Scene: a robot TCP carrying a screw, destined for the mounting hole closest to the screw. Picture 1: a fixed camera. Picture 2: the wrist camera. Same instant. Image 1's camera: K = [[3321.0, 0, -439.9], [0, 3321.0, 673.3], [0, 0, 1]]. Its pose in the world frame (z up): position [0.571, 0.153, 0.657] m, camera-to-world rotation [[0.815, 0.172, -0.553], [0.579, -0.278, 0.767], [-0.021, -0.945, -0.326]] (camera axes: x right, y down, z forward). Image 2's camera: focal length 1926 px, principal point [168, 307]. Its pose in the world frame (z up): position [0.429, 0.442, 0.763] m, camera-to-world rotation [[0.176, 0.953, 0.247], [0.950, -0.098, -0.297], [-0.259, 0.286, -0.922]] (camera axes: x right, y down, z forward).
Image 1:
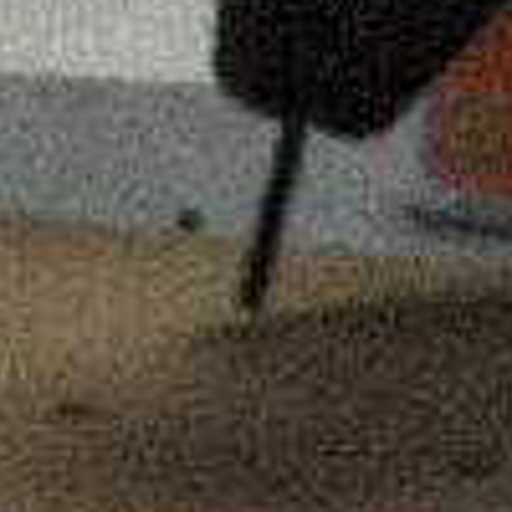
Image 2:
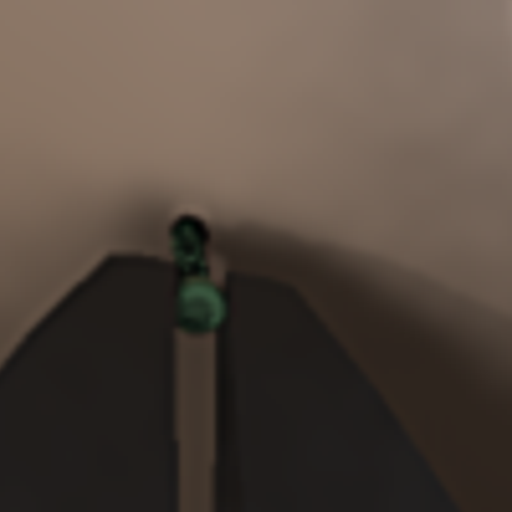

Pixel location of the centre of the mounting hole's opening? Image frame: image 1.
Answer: [247, 330]

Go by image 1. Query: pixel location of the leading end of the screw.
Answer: [248, 310]

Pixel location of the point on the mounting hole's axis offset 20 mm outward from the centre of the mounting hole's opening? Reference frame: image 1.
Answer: [260, 73]

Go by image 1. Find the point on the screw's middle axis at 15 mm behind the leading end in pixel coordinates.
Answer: [296, 120]

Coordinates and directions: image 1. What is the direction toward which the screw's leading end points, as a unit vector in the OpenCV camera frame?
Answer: [-0.22, 0.97, 0.14]

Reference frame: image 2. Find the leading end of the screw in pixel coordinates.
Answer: [186, 236]

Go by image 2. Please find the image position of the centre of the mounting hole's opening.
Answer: [189, 233]

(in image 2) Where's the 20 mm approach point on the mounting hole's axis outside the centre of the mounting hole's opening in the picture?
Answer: [129, 293]

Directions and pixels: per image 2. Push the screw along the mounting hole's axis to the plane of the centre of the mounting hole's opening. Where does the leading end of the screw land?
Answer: [190, 232]

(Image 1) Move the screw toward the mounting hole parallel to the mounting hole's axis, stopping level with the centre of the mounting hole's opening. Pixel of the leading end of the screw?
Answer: [247, 329]

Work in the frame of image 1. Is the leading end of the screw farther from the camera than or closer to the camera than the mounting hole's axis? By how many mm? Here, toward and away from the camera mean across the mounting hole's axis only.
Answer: Farther, 0.1 mm

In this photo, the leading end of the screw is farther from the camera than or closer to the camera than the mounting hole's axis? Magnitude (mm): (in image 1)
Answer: Farther, 0.1 mm

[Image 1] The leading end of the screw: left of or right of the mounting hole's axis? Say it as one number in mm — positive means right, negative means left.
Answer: -0.1

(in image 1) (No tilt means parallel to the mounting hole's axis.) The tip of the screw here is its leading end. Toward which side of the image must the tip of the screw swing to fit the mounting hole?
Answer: Right

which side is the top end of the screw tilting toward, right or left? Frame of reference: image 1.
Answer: right

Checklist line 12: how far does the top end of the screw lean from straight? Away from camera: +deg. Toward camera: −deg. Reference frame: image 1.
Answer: 13°

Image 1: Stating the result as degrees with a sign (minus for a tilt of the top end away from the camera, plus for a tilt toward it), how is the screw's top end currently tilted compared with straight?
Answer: -13°
